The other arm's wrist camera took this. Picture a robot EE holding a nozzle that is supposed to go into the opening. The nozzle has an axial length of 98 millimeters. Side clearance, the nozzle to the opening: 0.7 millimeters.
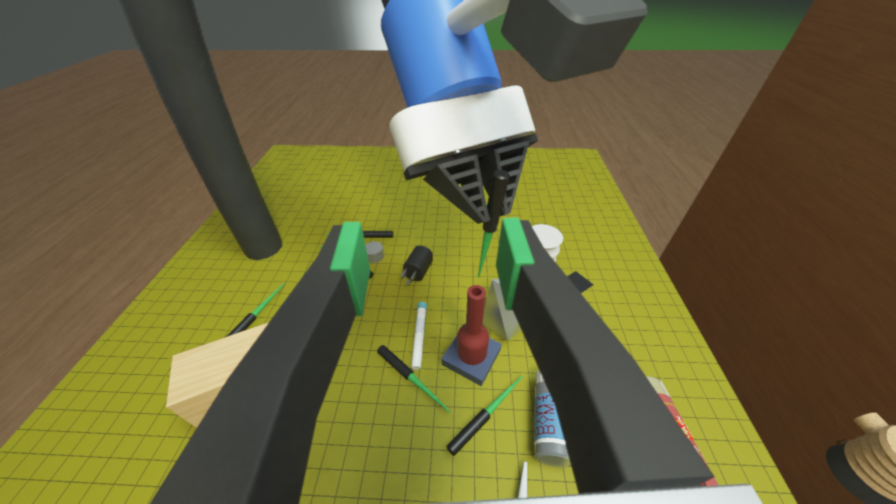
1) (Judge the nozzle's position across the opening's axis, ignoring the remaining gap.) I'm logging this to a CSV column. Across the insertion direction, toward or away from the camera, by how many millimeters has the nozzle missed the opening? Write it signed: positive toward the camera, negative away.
-10.1
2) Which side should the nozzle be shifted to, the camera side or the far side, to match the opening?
The camera side, 10.1 mm.
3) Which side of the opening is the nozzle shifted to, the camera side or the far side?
The far side, 10.1 mm.
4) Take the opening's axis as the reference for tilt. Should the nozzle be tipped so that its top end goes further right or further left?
left
